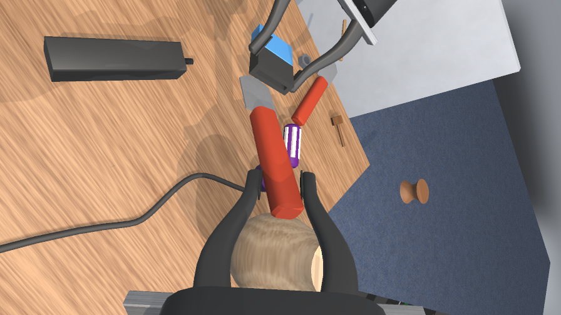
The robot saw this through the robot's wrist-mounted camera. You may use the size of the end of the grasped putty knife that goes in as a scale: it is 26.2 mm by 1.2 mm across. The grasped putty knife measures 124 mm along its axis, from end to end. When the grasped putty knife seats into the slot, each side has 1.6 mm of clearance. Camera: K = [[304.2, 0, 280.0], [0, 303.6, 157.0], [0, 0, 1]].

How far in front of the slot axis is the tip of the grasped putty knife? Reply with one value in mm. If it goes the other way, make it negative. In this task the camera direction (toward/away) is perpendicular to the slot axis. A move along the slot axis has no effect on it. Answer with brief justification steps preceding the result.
Tip at (252, 77), slot at (272, 80)
Gap along the axis ≈ 3.0 mm
Pushed straight in, it lands at (252, 74)
Its miss has a component of 5.0 px toward the viewer
Scale that way ≈ 0.98 px/mm
Offset = 5.0 / 0.98 = 5.1 mm
Answer: 5.1
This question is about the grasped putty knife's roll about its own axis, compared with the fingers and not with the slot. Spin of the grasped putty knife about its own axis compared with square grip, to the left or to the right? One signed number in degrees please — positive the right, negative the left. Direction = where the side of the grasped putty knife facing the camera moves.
32
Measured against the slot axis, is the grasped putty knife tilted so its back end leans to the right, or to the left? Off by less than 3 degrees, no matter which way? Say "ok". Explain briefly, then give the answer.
Tip at (252, 77)
50 mm back along its center line: (264, 120)
If it were straight, that would be at (250, 124)
The difference has a component of 13.9 px to the right
At about 1.45 px/mm, that's 13.9 / 1.45 = 9.6 mm
Its back end leans asin(9.6 / 50) = 11° that way, so its tip points to the left
Answer: Right
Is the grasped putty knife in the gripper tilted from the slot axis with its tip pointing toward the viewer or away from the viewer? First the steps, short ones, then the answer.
Tip at (252, 77)
50 mm back along its center line: (264, 120)
If it were straight, that would be at (250, 124)
The difference has a component of 3.8 px toward the viewer
At about 0.96 px/mm, that's 3.8 / 0.96 = 4.0 mm
Its back end leans asin(4.0 / 50) = 5° that way, so its tip points away from the viewer
Answer: Away
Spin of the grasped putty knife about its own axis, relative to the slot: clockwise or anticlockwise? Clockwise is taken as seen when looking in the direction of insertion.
Anticlockwise
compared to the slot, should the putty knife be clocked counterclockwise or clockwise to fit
clockwise
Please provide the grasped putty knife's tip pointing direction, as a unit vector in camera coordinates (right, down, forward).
[-0.21, -0.76, 0.61]
